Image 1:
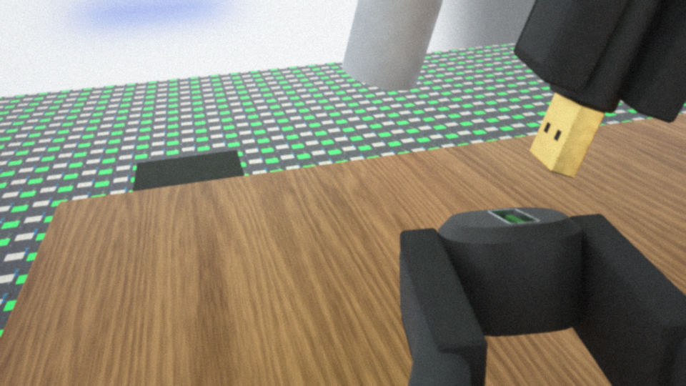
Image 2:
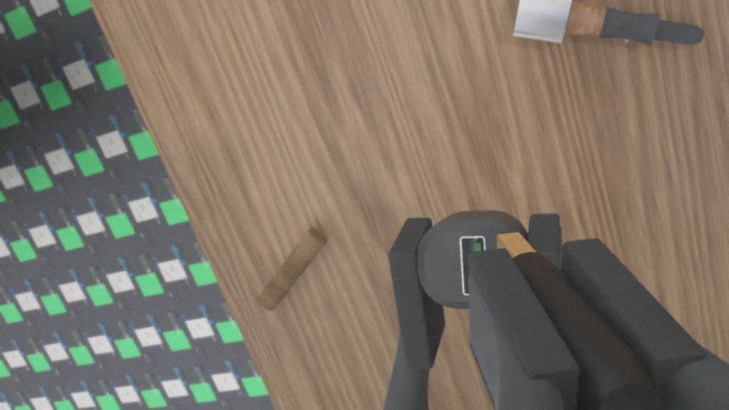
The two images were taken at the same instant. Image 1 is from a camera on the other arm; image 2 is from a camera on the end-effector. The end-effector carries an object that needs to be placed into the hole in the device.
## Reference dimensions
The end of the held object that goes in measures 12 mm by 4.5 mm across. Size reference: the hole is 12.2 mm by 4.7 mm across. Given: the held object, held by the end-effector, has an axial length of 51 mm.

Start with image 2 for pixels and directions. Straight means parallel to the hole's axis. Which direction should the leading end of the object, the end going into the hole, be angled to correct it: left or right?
right
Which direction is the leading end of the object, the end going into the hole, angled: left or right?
left
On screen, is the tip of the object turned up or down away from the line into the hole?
up
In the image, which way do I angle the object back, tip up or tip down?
Tip down
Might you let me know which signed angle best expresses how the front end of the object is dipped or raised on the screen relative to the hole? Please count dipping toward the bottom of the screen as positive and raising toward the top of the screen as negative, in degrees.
-11°
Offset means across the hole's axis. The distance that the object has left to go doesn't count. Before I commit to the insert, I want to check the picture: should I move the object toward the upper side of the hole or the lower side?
Move it toward the lower side in the picture.
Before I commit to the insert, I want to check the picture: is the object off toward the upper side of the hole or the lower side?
It's off toward the upper side in the picture.
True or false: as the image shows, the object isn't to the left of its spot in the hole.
True
